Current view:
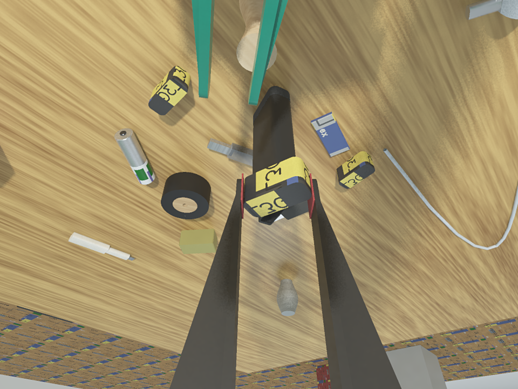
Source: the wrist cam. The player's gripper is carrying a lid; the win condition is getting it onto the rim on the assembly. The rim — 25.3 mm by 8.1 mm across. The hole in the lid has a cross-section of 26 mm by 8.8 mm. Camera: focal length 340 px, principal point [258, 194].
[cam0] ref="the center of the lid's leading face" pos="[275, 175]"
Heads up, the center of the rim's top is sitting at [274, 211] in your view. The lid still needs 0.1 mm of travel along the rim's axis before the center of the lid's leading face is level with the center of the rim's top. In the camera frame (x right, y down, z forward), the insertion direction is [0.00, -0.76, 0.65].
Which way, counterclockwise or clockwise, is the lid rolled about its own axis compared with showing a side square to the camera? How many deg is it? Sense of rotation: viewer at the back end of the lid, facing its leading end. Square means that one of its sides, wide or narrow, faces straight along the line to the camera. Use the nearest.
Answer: 28° counterclockwise
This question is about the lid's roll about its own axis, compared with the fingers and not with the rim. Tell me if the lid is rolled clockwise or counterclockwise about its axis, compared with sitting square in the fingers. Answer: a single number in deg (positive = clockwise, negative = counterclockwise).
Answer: -31
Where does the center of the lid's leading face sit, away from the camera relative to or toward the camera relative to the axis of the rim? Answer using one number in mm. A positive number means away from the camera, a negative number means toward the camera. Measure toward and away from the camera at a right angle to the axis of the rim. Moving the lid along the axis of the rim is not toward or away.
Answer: -28.8
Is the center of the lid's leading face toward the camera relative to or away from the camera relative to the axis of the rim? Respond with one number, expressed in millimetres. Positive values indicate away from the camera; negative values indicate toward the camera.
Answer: -28.8
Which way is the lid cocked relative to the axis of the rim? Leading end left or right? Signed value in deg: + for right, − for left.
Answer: 0
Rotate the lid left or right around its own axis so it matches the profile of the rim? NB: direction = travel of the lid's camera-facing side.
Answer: Left
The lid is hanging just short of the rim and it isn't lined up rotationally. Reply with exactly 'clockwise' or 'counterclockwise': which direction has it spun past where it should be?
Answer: clockwise
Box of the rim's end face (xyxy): [257, 196, 293, 225]
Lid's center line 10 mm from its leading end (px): [276, 191]
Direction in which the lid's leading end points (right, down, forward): [0.00, -0.76, 0.65]
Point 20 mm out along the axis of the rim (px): [276, 243]
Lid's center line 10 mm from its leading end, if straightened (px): [276, 191]
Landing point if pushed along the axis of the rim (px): [275, 175]
